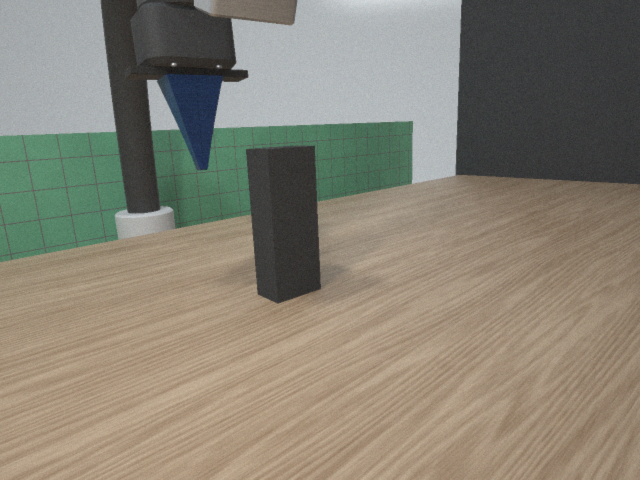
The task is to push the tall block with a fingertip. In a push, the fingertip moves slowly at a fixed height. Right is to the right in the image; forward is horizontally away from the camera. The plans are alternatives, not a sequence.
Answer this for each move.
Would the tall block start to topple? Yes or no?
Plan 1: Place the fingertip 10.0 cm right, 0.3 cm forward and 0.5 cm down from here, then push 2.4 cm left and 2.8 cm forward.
Yes
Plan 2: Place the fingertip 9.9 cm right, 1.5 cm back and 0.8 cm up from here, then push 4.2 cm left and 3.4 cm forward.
Yes
